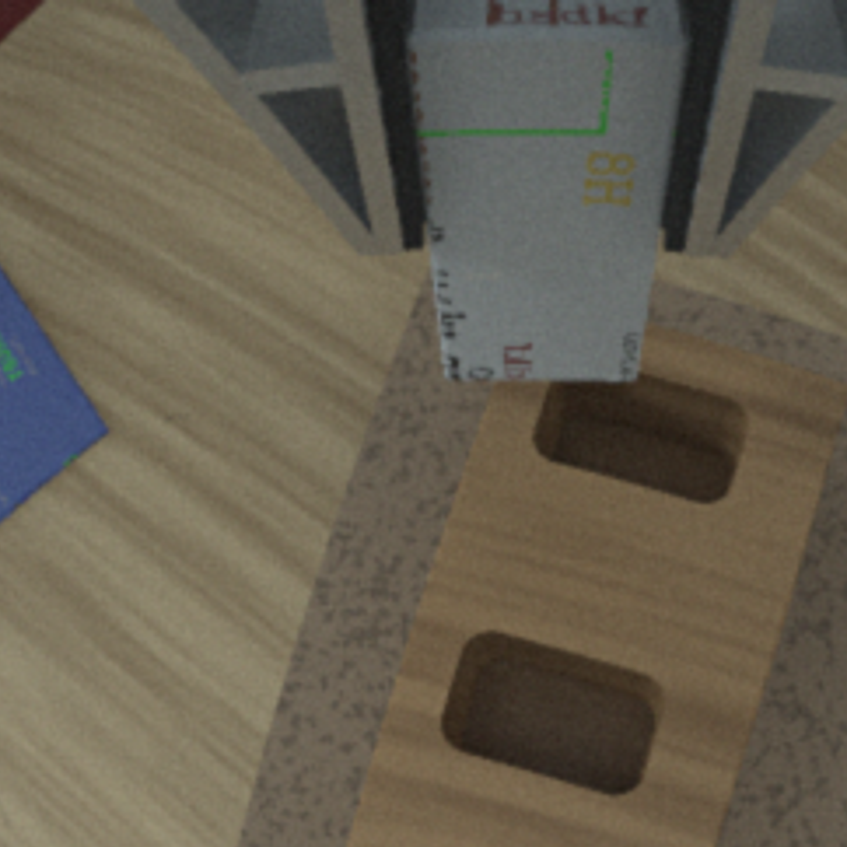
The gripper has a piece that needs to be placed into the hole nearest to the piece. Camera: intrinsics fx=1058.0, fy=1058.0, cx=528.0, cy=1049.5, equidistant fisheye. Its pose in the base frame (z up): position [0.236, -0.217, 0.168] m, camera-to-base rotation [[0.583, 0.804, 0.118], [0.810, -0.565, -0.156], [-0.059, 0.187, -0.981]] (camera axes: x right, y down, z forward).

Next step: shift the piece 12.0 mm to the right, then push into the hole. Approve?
No. Tilt the piece's tail end 3 degrees to the left and 11 degrees nearer to the camera, pivoting on its tip. Twist it 17 degrees clockwise, as seen from its tail end. Then make that move, and slide it straight in.
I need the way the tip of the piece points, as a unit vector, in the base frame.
[0.12, -0.16, -0.98]
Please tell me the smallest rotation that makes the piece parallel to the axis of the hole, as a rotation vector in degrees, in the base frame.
[9, 7, 0]
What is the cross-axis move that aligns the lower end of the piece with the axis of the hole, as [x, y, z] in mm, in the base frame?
[7.4, 9.4, 0.0]
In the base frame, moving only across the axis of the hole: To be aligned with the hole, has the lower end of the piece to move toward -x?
no
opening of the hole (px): (641, 428)
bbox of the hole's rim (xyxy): [533, 359, 749, 502]
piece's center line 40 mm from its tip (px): (545, 75)
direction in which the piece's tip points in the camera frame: [0.00, 0.00, 1.00]
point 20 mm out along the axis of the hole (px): (649, 363)
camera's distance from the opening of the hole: 14.6 cm
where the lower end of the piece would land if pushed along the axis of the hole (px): (549, 424)
